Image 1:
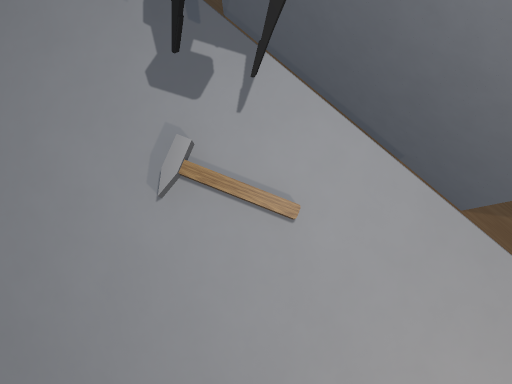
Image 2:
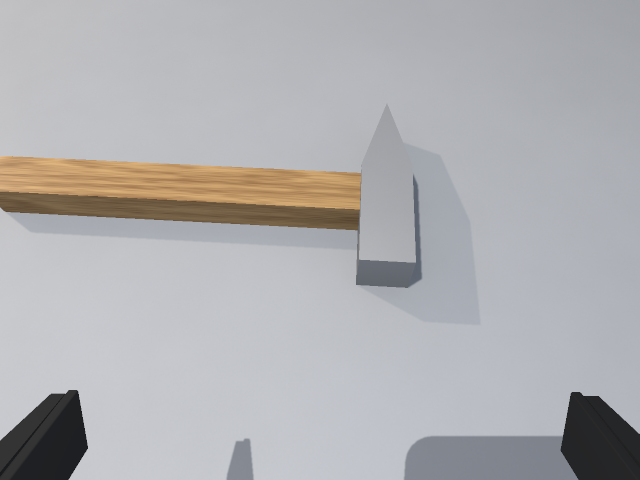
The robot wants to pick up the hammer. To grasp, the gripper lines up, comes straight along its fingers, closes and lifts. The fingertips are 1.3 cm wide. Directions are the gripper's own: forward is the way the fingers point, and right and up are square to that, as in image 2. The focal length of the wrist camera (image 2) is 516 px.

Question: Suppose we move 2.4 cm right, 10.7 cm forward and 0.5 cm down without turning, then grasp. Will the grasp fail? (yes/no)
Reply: no
